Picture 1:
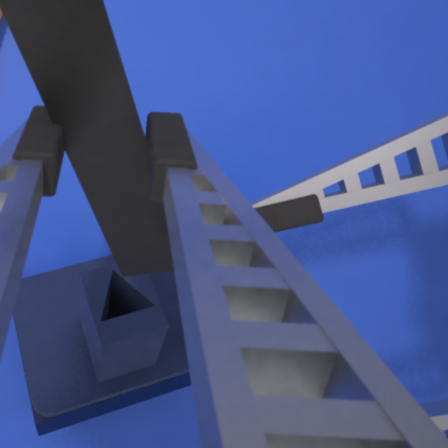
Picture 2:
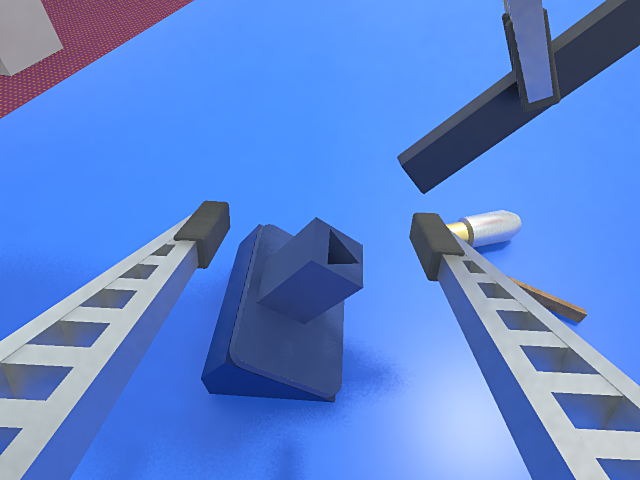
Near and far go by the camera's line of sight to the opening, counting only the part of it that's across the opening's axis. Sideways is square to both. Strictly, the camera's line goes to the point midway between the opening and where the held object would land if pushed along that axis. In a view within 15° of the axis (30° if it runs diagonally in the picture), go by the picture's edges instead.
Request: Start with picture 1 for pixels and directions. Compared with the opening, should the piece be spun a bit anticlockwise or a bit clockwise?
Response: anticlockwise

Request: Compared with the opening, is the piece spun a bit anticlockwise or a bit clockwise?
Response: clockwise

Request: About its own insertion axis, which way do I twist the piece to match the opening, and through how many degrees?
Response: Counterclockwise, through 19.6 degrees.

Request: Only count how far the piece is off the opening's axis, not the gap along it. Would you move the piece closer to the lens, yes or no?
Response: No

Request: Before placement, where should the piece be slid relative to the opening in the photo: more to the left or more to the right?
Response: It should be slid more to the left.

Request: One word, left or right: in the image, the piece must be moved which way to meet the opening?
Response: left

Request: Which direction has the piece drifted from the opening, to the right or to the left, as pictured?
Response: It has drifted to the right.

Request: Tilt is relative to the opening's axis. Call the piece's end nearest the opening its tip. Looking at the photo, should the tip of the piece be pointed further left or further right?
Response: It should be pointed further left.

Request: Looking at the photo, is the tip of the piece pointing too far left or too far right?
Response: It's pointing too far right.

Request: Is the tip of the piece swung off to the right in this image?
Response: Yes.

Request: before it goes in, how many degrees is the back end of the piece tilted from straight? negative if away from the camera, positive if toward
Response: -4.4°

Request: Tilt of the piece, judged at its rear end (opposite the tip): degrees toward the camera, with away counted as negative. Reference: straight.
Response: -4.4°
